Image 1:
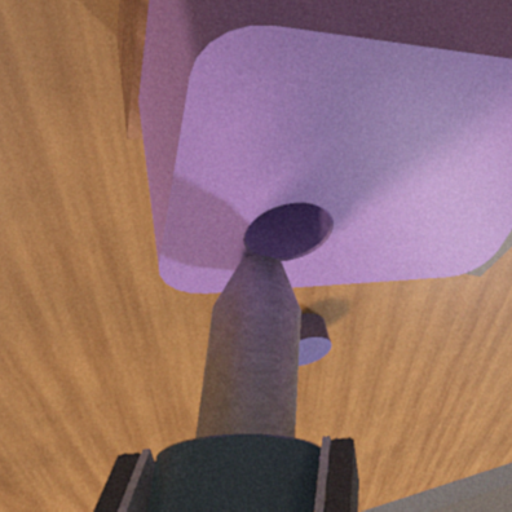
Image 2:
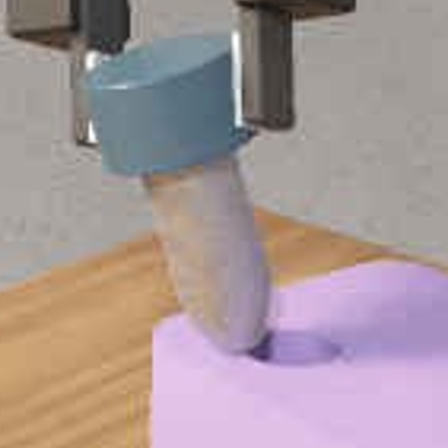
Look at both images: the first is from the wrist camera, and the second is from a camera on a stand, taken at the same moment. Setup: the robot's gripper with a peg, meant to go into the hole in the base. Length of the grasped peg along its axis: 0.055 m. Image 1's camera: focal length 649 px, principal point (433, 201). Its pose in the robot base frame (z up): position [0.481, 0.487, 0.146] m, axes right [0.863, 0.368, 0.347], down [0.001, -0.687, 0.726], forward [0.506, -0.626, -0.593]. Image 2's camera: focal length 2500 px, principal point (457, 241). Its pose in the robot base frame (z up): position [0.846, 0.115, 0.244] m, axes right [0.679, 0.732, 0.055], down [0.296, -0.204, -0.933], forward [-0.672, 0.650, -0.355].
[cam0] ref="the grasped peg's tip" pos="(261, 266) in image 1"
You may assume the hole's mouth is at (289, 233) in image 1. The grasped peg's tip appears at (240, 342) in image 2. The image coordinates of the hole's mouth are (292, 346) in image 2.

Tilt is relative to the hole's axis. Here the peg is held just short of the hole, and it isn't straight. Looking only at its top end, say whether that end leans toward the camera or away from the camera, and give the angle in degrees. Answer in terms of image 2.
Away from the camera, 3°

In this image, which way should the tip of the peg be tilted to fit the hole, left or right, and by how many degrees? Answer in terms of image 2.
Left, 17 degrees

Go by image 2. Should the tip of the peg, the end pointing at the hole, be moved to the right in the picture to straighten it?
No

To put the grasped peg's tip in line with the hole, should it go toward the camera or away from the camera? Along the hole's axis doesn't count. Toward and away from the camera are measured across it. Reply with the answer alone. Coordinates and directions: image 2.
Away

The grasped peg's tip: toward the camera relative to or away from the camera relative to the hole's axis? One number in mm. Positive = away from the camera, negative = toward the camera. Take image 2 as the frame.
-2

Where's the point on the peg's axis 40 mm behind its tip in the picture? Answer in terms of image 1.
(243, 466)

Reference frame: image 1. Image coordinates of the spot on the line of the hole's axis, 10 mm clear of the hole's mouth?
(300, 271)

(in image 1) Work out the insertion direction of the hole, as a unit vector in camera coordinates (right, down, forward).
[-0.35, -0.73, 0.59]

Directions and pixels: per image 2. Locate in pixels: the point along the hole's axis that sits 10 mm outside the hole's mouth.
(294, 296)

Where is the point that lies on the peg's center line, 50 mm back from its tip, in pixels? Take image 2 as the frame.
(165, 85)

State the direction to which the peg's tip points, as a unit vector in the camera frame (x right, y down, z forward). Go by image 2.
[0.24, 0.92, 0.31]

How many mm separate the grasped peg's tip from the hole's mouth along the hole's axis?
1 mm

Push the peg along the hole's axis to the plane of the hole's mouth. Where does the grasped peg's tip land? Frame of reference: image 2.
(240, 349)

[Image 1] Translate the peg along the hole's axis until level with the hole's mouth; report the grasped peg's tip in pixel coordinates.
(260, 260)
